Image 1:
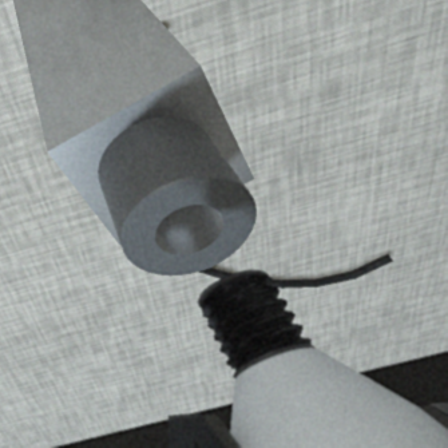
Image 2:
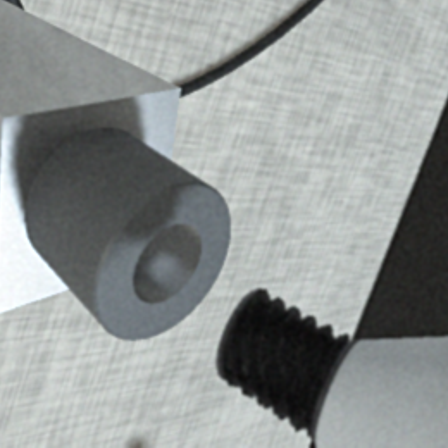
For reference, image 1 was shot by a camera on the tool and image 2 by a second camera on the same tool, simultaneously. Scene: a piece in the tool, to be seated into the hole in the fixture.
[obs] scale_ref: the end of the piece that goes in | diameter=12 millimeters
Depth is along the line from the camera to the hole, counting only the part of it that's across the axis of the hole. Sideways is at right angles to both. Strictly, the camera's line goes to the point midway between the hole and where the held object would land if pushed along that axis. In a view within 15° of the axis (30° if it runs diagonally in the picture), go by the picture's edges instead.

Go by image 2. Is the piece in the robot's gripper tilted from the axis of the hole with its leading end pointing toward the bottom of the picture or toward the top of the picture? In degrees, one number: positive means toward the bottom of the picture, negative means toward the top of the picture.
10
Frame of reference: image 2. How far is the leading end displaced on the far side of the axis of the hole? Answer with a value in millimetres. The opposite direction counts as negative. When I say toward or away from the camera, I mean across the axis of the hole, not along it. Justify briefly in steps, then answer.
Image 2: leading end at (240, 331), hole at (168, 264)
Image 1: leading end at (231, 288), hole at (189, 230)
Let g be the gap along the axis, d the offset away from image 2's camera, and s the offset downward in image 2
s ≈ 0.6 mm
In image 2 it looks 11.1 mm out along the axis: 0.82 g + 0.58 d = 11.1
In image 1 it looks 1.7 mm across the axis (right is positive): -0.65 d - 0.76 s = 1.7
Solving: g = 15.9 mm, d = -3.3 mm
Answer: -3.3
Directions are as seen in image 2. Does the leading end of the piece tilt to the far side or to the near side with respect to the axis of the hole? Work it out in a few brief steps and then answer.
If it were straight, the piece would be seen about 62° from end-on
It's seen about 72° from end-on
Its back end leans 72 - 62 = 10° to the far side, so its leading end points to the near side
Answer: near side
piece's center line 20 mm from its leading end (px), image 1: (313, 431)
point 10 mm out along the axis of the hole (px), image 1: (211, 272)
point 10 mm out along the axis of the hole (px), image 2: (219, 307)
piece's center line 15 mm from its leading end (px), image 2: (370, 411)
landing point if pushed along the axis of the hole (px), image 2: (154, 257)
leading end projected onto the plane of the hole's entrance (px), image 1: (192, 217)
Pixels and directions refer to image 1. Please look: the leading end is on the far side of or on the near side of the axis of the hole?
near side
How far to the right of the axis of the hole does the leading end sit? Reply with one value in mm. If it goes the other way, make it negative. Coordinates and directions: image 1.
1.7
